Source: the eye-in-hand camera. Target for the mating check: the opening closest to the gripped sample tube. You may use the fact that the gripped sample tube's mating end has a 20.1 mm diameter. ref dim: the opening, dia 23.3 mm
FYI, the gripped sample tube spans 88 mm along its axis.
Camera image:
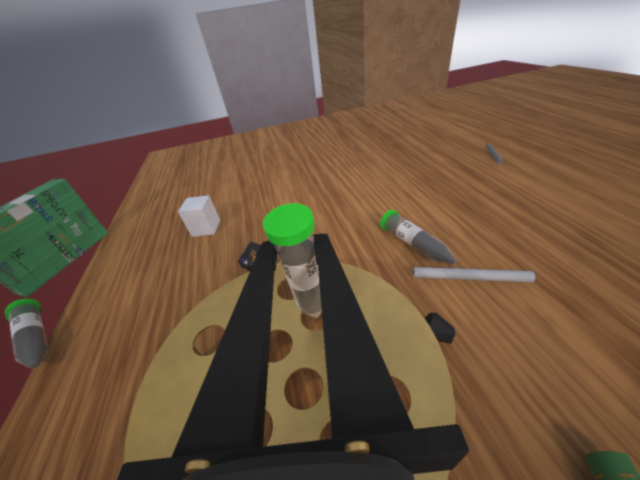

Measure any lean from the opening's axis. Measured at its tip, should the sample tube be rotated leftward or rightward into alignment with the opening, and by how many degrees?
Leftward, 2°
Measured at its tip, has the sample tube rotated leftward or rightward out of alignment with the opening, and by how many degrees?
Rightward, 2°
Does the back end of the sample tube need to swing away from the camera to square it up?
Yes
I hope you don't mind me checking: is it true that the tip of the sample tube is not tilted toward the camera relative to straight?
Yes
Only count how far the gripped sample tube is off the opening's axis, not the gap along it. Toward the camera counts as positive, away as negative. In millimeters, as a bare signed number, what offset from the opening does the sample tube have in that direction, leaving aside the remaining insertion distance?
2
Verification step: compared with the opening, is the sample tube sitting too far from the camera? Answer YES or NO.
NO
